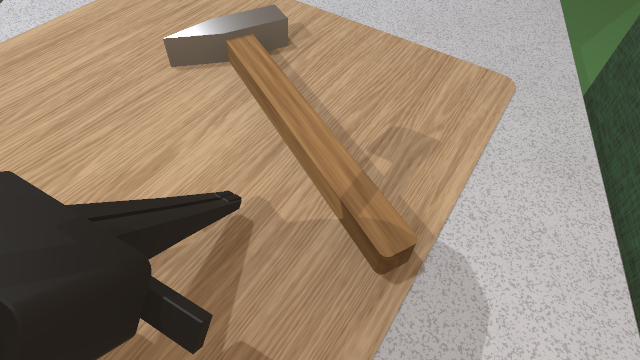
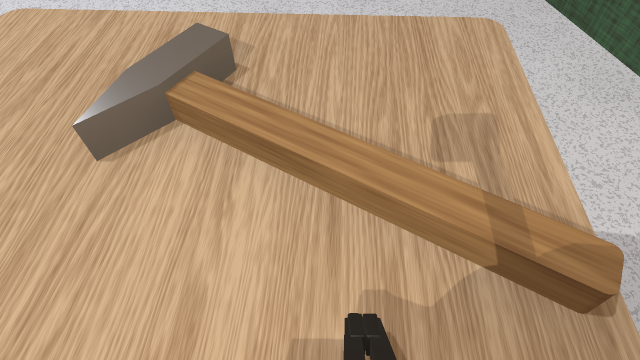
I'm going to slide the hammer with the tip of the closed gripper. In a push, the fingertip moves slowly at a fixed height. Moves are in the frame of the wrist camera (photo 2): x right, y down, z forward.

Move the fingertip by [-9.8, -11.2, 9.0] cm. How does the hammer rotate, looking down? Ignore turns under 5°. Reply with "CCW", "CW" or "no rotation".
CCW
